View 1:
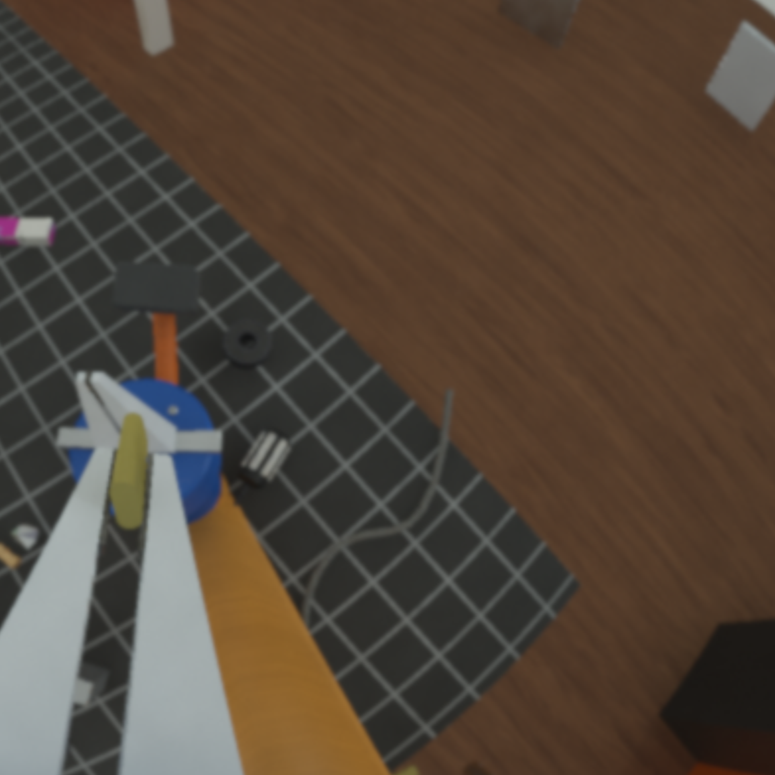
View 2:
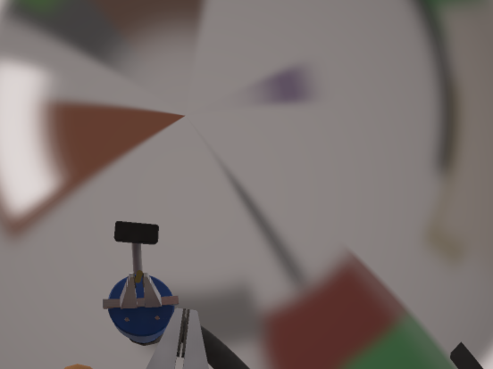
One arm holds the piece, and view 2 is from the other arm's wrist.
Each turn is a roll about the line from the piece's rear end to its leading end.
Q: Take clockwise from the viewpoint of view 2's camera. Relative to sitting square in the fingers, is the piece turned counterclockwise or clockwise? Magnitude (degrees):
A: Clockwise, 18°

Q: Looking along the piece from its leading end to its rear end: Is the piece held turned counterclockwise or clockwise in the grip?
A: Clockwise
